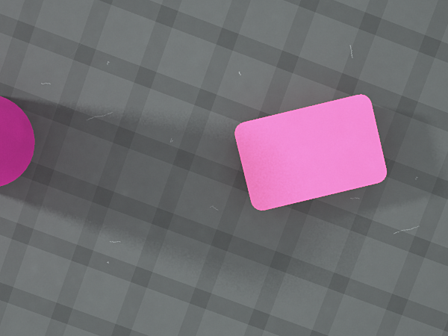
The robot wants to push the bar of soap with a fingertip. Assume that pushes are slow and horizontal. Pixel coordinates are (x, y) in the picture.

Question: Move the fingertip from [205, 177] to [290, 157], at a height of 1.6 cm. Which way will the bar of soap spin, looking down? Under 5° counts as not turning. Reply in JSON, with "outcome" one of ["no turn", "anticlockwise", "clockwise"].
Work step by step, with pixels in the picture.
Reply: In the picture, it goes mostly right.
The center of mass is at [309, 153].
The push's line passes through the center of mass.
Pushing right, through the center of mass, slides it with almost no turn.
Answer: {"outcome": "no turn"}
